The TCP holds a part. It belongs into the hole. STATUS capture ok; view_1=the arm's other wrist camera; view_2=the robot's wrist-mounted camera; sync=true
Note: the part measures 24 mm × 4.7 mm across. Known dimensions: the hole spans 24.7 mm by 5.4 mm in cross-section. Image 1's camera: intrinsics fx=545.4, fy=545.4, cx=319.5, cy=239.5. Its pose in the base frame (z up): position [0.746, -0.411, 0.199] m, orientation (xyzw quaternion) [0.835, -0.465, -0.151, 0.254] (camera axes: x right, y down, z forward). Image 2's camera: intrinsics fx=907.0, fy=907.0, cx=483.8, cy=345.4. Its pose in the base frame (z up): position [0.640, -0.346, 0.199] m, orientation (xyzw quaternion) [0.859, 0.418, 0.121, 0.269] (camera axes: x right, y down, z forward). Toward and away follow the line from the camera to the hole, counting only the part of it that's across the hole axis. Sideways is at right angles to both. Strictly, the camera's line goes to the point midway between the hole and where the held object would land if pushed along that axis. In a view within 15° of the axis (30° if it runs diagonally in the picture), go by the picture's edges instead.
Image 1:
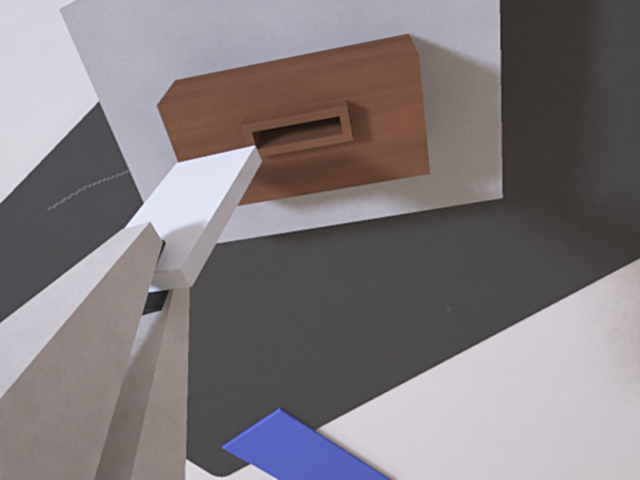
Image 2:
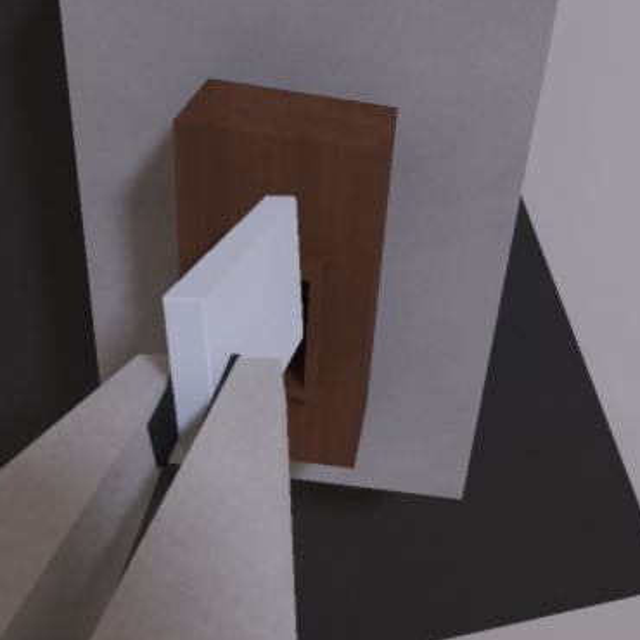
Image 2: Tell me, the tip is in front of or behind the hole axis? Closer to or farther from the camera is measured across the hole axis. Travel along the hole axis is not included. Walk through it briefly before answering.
Image 2: tip at [285, 267], hole at [292, 335]
Image 1: tip at [218, 162], hole at [297, 132]
Let g be the gap along the axis, d the offset away from image 2's camera, and s the offset to the right in image 2
s ≈ -5.1 mm
In image 2 it looks -10.3 mm out along the axis: 0.59 g + 0.81 d + 0.02 s = -10.3
In image 1 it looks -19.7 mm across the axis (right is positive): 1.0 d - 0.08 s = -19.7
Solving: g = 10.3 mm, d = -20.1 mm
Answer: In front
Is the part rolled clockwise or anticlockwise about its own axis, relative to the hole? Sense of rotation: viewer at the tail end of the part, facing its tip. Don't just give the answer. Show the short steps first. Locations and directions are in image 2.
Across its tip, its midline runs from [271, 267] to [299, 268]
Matched to the hole, that would run from [271, 265] to [299, 269]
So it's rolled about 7° anticlockwise
Answer: Anticlockwise
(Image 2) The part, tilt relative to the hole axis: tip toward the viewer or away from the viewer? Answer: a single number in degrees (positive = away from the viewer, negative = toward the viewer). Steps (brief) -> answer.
If it were straight, the part would be seen about 32° from end-on
It's seen about 22° from end-on
Its tail end leans 32 - 22 = 10° toward the viewer, so its tip points away from the viewer
Answer: 10
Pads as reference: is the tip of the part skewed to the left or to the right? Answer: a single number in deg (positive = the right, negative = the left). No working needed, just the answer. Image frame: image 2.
1
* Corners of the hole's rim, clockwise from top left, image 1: [251, 131], [339, 115], [343, 134], [256, 149]
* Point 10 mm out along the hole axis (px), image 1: [295, 148]
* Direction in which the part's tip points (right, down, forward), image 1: [0.20, -0.61, 0.76]
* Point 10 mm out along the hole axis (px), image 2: [281, 366]
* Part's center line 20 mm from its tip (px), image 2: [254, 310]
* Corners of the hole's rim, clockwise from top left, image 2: [279, 277], [309, 281], [303, 389], [276, 385]
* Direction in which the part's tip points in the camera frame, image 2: [0.02, -0.39, 0.92]
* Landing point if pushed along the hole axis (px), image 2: [297, 238]
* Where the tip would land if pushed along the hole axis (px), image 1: [224, 145]
